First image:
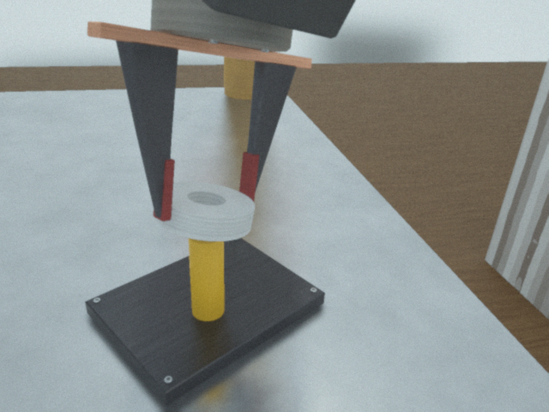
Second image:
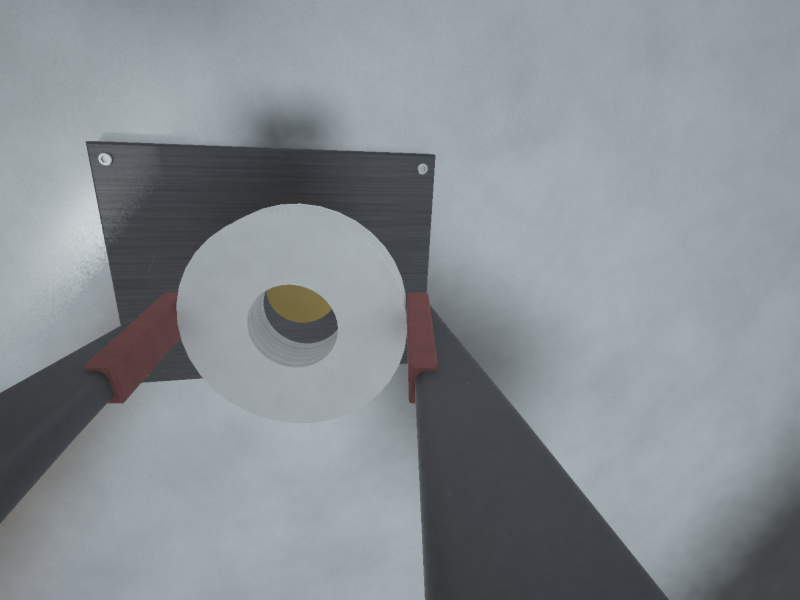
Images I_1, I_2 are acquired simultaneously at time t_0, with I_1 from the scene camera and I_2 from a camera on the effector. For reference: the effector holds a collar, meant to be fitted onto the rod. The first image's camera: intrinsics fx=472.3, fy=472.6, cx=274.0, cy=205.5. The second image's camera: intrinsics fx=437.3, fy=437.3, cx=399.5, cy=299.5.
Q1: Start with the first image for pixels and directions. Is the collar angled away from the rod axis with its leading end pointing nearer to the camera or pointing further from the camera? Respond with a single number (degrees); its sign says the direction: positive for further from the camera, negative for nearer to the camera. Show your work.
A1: If it were straight, the collar would be seen about 59° from end-on
It's seen about 68° from end-on
Its tail end leans 68 - 59 = 9° further from the camera, so its leading end points nearer to the camera
Answer: -9
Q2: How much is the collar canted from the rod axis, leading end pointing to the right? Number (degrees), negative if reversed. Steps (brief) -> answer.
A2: Leading end at [203, 220]
10 mm back along its center line: [205, 203]
If it were straight, that would be at [202, 204]
The difference has a component of 3.2 px to the right
At about 1.85 px/mm, that's 3.2 / 1.85 = 1.7 mm
Its tail end leans asin(1.7 / 10) = 10° that way, so its leading end points to the left
Answer: -10
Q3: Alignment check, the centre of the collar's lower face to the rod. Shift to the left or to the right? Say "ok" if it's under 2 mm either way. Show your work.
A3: Leading end at [203, 220], rod at [205, 234]
Gap along the axis ≈ 8.1 mm
Pushed straight on, it lands at [203, 232]
Its miss has a component of 2.1 px to the left
Scale that way ≈ 1.8 px/mm
Offset = 2.1 / 1.8 = 1.2 mm
Answer: ok
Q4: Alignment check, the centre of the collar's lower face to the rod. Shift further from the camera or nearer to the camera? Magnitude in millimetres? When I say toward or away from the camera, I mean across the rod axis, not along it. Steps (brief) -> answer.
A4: The first image: leading end at [203, 220], rod at [205, 234]
The second image: leading end at [304, 307], rod at [303, 289]
Let g be the gap along the axis, d the offset away from the first image's camera, and s the offset to the right in the first image
s ≈ -1.2 mm
In the first image it looks 7.8 mm out along the axis: 0.84 g + 0.53 d = 7.8
In the second image it looks 0.0 mm across the axis (right is positive): -0.59 d - 0.81 s = 0.0
Solving: g = 8.2 mm, d = 1.6 mm
Answer: Nearer, 1.6 mm
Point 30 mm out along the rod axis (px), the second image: [305, 334]
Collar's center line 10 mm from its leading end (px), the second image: [295, 322]
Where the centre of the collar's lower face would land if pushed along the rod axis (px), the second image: [303, 296]
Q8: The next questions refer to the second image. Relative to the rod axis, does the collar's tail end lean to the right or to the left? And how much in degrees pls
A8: Left, 13°
